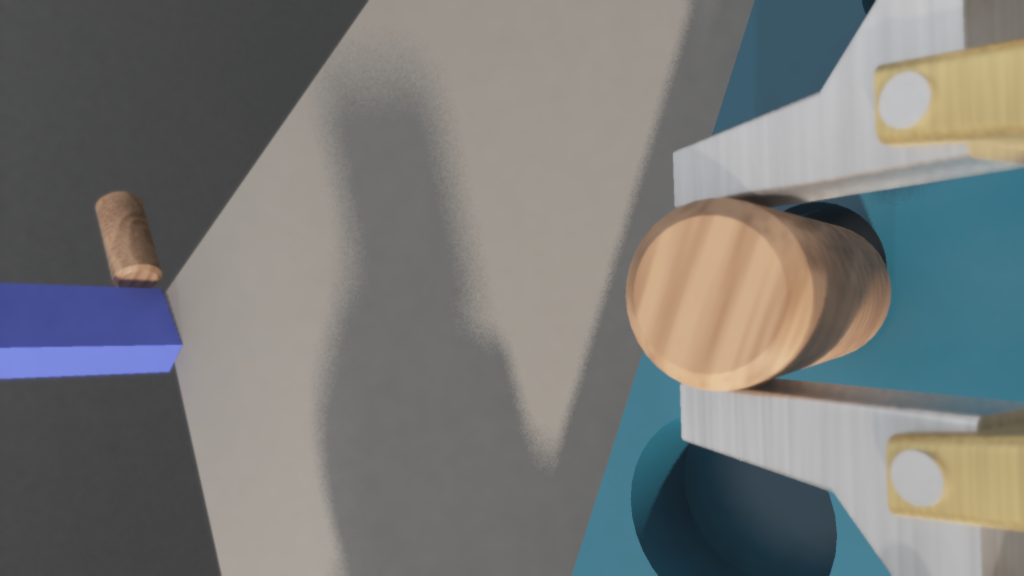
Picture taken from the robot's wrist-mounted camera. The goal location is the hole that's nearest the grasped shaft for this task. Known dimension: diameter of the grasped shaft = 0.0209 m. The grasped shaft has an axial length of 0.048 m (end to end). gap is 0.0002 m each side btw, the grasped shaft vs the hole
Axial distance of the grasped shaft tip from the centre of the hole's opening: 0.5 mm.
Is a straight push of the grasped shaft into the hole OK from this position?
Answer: No. Swing the grasped shaft's back end 2.6° farther from the camera, pivoting on its tip. Move the grasped shaft 0.003 m up in the image and 0.001 m farther from the camera. Then push it straight in.
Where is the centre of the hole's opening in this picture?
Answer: [813, 269]
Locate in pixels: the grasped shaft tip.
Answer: [820, 291]
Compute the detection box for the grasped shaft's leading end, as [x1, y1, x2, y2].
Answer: [766, 238, 878, 345]
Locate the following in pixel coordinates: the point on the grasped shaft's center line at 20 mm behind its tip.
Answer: [782, 292]
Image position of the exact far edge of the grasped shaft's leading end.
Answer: [766, 289]
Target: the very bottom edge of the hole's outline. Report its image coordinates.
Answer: [810, 336]
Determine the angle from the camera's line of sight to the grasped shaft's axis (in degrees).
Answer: 13.6
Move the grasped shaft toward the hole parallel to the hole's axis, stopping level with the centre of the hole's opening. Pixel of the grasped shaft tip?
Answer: [821, 291]
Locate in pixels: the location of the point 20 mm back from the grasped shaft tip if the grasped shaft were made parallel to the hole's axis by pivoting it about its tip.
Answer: [776, 291]
